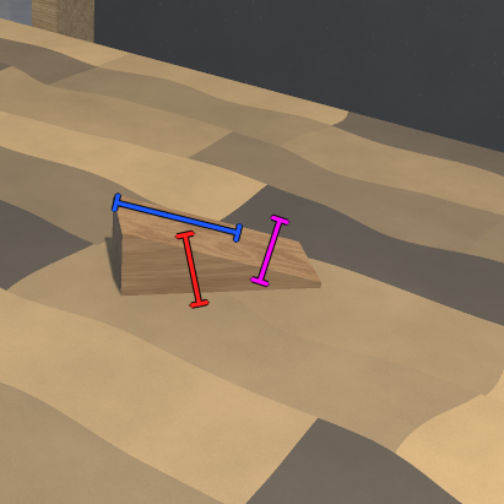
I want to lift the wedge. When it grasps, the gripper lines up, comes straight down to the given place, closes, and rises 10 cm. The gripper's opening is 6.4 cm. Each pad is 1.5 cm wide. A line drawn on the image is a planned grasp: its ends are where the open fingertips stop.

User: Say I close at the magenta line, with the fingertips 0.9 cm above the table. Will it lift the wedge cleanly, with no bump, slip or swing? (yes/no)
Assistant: no
